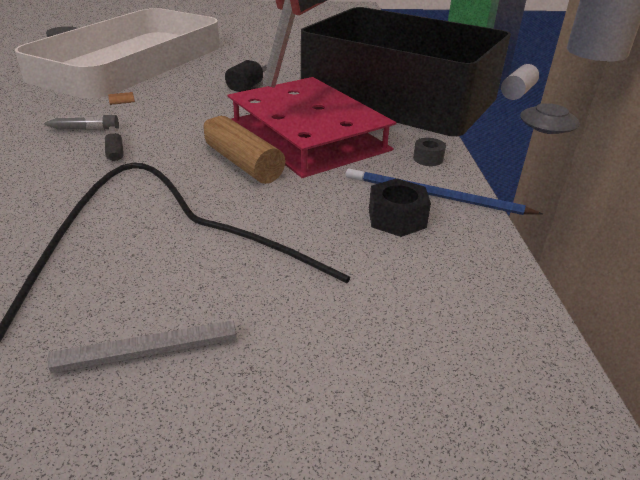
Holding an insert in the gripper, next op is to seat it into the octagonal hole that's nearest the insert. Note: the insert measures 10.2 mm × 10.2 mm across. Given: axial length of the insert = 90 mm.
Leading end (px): (269, 85)
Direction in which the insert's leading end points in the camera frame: [-0.31, 0.84, 0.46]
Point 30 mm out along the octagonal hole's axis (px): (277, 81)
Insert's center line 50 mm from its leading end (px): (286, 22)
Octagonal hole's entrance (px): (278, 116)
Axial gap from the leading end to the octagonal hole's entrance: 28.4 mm

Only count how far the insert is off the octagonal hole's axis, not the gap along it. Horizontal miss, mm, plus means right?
-7.1 mm

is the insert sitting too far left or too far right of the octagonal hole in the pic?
too far left
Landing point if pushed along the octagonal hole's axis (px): (270, 118)

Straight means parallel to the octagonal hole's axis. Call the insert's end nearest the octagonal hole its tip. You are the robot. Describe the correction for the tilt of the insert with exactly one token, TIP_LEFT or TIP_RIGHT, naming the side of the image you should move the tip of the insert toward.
TIP_RIGHT

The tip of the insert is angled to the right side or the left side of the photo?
It is angled to the left side.

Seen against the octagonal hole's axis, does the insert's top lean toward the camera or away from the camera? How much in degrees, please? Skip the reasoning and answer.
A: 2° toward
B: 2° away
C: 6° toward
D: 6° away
D

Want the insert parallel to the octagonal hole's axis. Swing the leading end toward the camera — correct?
No

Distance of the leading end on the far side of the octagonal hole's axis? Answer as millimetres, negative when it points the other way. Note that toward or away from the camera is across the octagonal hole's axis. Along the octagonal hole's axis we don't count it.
-3.1
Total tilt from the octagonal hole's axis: 18°
